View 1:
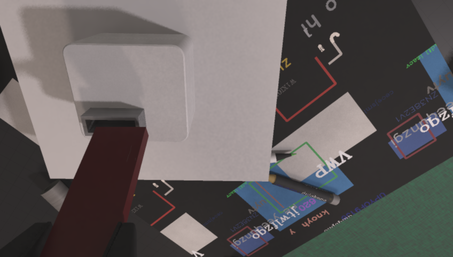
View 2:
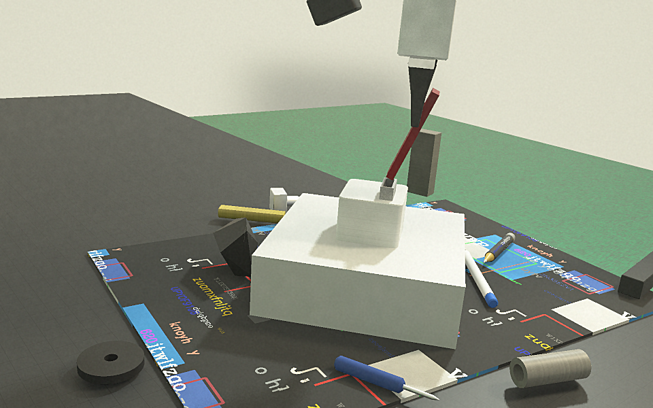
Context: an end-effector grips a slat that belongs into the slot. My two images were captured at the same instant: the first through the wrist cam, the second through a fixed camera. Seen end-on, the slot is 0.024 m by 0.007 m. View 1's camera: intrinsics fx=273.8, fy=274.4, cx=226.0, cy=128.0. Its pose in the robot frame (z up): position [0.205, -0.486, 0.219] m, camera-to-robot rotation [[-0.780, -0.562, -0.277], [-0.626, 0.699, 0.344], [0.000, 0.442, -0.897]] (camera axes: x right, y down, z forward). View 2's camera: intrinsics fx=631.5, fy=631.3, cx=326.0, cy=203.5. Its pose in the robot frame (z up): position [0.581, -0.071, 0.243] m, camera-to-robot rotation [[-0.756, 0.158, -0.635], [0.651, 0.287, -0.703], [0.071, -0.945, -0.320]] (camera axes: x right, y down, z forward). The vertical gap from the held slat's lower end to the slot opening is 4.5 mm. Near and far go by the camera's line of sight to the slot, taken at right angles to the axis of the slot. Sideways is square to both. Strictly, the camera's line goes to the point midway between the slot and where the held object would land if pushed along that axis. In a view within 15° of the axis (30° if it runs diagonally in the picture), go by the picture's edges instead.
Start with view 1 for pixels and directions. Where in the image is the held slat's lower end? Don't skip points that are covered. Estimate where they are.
(123, 131)
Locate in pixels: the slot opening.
(111, 126)
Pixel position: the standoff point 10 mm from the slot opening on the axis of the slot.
(102, 136)
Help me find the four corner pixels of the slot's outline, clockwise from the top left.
(85, 119), (134, 120), (136, 133), (88, 132)
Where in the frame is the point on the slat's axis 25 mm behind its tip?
(107, 176)
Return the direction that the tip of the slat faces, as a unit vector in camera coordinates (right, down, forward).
[0.00, -0.74, 0.67]
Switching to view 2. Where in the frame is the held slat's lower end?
(390, 175)
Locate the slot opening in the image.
(388, 182)
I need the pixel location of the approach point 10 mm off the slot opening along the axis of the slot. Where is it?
(390, 171)
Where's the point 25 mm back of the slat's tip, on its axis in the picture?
(404, 149)
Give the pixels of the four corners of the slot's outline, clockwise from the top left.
(386, 178), (394, 179), (391, 187), (382, 186)
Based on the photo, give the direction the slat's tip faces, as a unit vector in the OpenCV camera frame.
[-0.43, 0.83, 0.35]
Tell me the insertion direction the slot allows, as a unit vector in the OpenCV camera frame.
[-0.07, 0.94, 0.32]
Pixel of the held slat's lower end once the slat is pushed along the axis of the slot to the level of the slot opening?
(389, 180)
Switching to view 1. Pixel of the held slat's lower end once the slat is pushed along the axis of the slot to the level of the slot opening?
(126, 126)
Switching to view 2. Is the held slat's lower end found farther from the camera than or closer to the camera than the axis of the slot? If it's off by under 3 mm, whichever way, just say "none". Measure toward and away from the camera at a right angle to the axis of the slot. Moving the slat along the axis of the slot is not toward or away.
Farther
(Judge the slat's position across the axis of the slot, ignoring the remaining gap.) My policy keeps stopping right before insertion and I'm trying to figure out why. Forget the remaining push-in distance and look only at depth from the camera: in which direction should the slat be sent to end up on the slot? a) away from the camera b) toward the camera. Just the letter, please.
b
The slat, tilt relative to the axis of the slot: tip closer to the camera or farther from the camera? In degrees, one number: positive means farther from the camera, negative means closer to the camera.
1
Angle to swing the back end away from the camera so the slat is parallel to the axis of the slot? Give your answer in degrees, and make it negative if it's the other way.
1
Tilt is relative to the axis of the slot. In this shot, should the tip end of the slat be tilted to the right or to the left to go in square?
It should be tilted to the right.
